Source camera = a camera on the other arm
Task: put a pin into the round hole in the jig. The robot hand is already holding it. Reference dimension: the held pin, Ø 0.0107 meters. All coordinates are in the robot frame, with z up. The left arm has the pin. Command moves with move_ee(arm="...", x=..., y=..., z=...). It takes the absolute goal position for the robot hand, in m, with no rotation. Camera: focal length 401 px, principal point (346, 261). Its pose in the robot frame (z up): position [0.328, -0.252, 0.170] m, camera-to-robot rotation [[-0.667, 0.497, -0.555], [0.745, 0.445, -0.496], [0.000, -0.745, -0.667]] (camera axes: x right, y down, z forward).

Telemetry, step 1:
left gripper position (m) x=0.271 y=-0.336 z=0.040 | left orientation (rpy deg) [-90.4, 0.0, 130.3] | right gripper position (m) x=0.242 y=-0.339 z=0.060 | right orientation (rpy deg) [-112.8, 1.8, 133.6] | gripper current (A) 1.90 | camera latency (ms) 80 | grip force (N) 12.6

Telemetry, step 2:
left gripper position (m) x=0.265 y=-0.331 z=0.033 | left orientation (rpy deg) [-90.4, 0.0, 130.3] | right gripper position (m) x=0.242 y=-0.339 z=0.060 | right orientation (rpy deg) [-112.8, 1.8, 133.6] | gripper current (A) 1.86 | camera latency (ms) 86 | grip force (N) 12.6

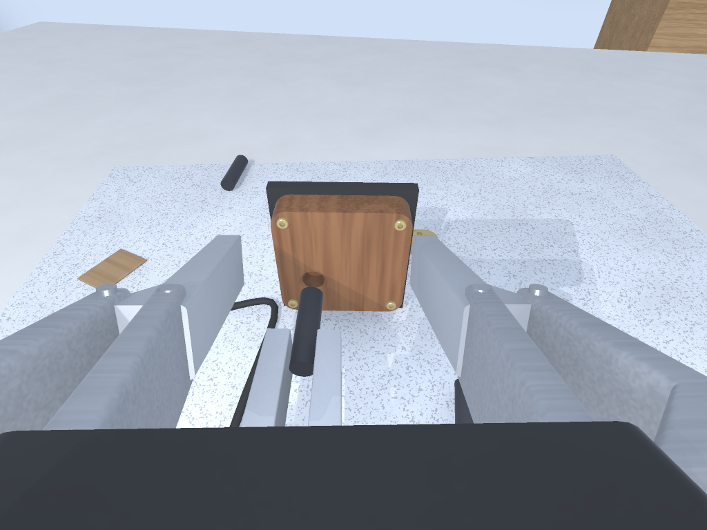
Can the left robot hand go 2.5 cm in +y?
move_ee(arm="left", x=0.265, y=-0.306, z=0.033)
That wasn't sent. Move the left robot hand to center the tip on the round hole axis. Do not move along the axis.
move_ee(arm="left", x=0.265, y=-0.331, z=0.033)
